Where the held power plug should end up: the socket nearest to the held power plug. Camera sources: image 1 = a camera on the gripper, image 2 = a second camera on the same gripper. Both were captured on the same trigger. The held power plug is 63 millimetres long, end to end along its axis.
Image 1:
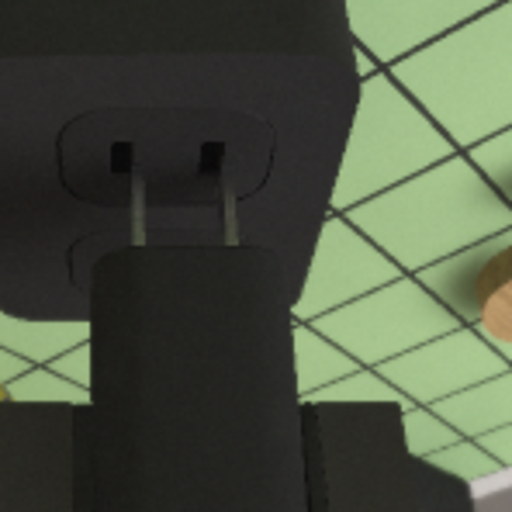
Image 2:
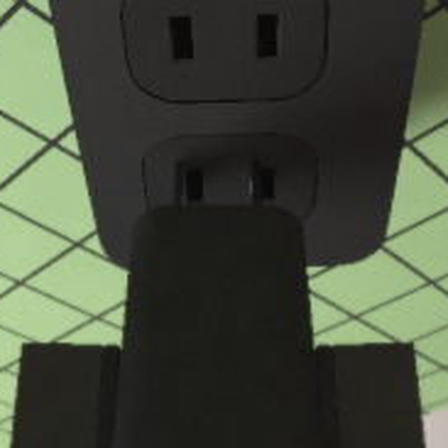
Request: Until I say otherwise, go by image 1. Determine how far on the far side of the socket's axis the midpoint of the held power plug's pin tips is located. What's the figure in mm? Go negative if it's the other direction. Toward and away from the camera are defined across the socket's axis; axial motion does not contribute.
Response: 3.7

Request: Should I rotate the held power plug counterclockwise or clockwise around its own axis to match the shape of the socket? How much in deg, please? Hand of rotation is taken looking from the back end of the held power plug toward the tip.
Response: 2° counterclockwise
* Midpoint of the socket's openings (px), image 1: (165,159)
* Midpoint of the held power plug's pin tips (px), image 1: (179,174)
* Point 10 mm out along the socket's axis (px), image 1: (168,219)
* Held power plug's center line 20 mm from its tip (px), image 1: (186,297)
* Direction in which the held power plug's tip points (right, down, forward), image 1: [0.00, -0.92, 0.40]
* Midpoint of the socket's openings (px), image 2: (230,186)
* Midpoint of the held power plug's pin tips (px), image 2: (217,172)
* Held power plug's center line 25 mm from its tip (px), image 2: (217,289)
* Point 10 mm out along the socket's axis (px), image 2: (231,229)
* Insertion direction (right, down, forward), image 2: [0.00, -0.73, 0.68]
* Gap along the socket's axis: 0.1 mm
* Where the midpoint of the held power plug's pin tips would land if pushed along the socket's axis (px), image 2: (217,172)
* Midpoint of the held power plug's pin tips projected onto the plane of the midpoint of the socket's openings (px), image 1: (179,173)
